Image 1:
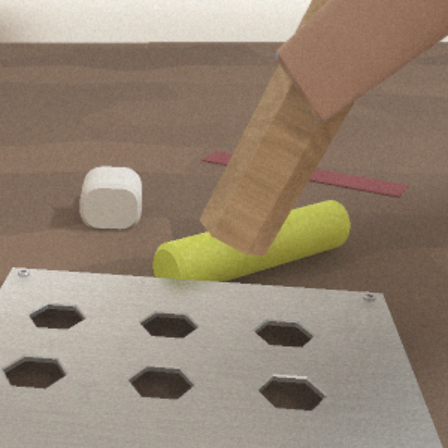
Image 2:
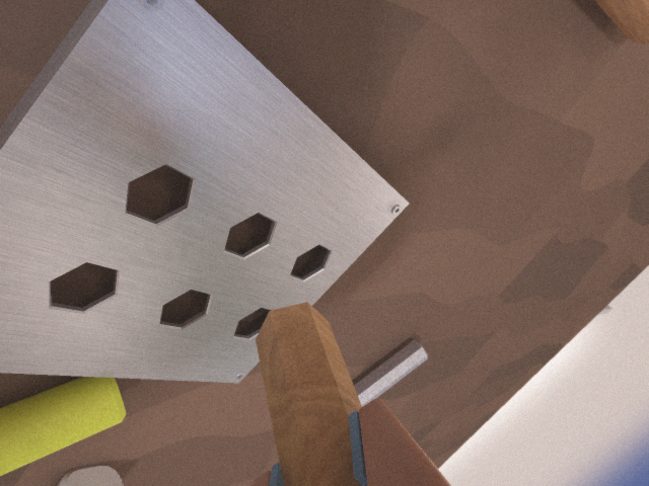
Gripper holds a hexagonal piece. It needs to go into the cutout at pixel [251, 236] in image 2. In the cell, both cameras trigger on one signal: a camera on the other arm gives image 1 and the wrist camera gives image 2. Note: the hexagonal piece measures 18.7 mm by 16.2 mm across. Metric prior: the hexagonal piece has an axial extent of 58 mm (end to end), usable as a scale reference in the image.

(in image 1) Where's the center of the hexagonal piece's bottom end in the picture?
(232, 237)
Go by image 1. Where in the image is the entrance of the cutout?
(161, 381)
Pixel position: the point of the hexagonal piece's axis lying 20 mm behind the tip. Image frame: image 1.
(273, 161)
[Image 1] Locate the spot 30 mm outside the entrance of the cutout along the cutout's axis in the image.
(167, 285)
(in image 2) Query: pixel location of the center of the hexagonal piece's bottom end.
(292, 330)
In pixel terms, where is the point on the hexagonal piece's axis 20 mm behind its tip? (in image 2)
(311, 394)
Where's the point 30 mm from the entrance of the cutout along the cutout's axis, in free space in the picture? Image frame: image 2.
(297, 301)
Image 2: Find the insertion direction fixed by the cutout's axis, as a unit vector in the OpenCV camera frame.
[-0.54, -0.63, 0.55]
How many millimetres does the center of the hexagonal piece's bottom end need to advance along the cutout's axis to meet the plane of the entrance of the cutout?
44.1 mm
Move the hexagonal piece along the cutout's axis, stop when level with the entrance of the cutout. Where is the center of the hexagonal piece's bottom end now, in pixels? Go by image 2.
(218, 222)
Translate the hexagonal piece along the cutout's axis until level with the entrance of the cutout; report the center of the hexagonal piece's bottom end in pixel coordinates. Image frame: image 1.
(214, 385)
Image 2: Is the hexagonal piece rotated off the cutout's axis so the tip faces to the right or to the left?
Right
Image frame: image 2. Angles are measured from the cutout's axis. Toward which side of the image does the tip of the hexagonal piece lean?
Right
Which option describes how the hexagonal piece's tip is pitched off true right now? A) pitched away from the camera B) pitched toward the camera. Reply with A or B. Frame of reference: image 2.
A
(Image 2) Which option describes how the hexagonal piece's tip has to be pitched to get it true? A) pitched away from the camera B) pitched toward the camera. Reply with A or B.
B
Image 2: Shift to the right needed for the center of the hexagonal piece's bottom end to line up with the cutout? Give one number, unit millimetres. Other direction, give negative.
+5.7
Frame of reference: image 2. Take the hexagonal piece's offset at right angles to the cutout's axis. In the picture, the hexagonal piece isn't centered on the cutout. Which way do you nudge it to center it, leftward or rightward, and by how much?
Rightward, 5.7 mm
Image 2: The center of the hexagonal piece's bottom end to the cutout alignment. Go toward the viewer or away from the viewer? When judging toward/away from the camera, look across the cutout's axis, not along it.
Away
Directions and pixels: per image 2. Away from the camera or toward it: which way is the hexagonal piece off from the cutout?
toward
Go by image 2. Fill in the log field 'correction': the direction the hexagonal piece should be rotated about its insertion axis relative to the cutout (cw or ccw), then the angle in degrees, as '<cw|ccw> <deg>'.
ccw 9
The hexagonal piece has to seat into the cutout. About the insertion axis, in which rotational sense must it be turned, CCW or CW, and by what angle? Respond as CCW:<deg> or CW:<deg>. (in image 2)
CCW:9
